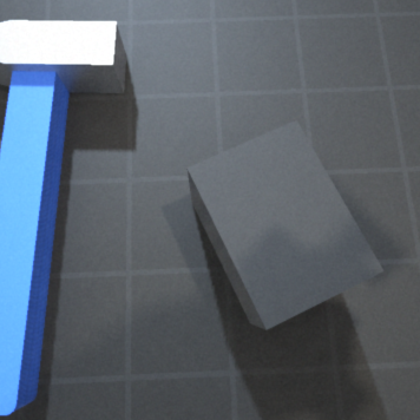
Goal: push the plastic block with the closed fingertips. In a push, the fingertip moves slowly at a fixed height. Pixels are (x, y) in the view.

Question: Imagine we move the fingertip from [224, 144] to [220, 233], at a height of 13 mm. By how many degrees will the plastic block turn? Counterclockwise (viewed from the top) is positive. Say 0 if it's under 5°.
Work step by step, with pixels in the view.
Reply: In the view, it goes mostly down.
The center of mass is at [271, 230]. Projected to the push's height, it's at [267, 235].
The push's line passes left of the center of mass.
Pushing down, left of the center of mass, turns it counterclockwise.
Answer: 32
